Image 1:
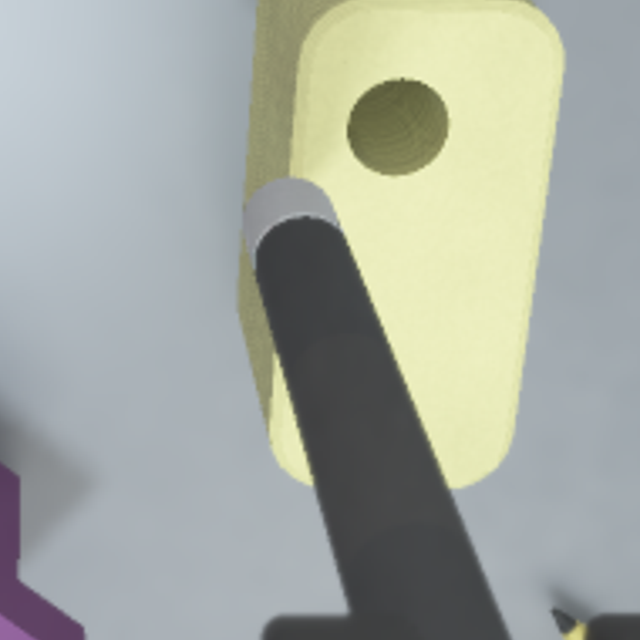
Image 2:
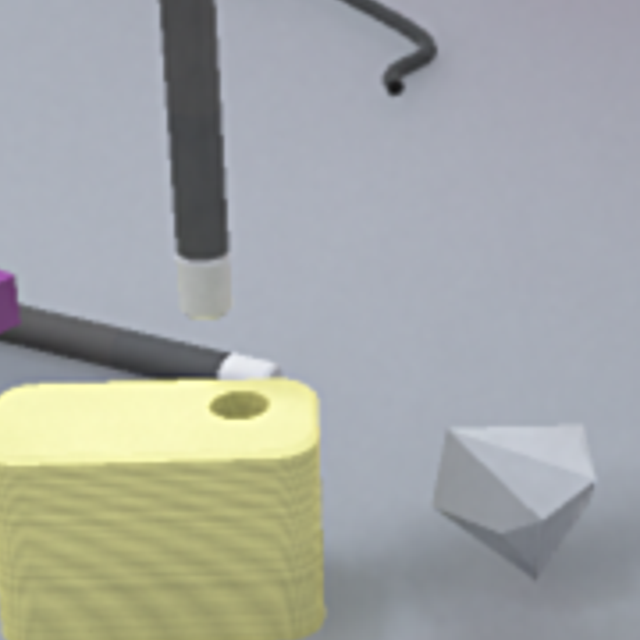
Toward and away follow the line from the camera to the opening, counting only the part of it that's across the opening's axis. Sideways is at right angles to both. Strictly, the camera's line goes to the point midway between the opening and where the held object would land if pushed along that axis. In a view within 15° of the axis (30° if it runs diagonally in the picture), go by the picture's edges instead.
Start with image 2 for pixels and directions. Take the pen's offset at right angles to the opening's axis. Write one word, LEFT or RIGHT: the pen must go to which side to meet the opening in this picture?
RIGHT

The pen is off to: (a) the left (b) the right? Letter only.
a

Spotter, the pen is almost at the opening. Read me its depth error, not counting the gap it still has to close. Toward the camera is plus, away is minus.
-13.6 mm
